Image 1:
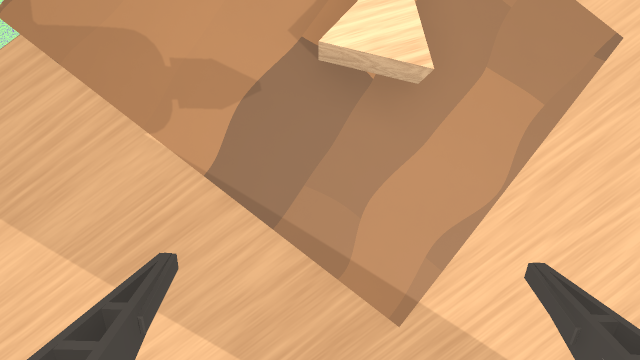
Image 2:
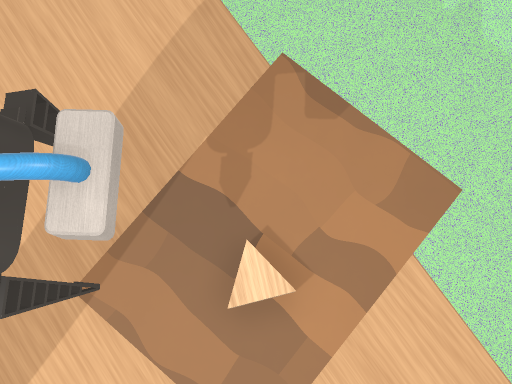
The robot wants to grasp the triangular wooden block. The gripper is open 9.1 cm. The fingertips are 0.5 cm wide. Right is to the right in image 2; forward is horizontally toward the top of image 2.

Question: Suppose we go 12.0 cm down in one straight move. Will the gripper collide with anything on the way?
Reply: No
